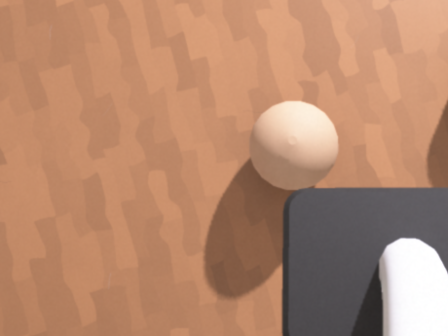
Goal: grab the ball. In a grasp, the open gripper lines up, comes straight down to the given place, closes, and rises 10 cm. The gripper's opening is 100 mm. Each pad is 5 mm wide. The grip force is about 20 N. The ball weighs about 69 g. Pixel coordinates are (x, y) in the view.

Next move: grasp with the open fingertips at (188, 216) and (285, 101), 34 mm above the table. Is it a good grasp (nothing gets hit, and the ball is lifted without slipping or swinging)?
No.
